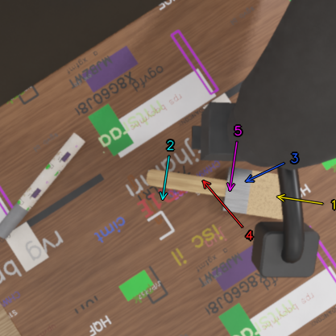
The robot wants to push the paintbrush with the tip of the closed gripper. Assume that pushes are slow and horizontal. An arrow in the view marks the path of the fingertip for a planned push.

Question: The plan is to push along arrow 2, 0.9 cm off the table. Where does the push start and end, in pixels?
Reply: From [169, 156] to [162, 199]

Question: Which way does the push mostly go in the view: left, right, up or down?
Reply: down

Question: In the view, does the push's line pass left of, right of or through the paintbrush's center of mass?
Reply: Left of it

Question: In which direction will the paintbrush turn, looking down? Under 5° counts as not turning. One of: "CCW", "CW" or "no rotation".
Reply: CCW
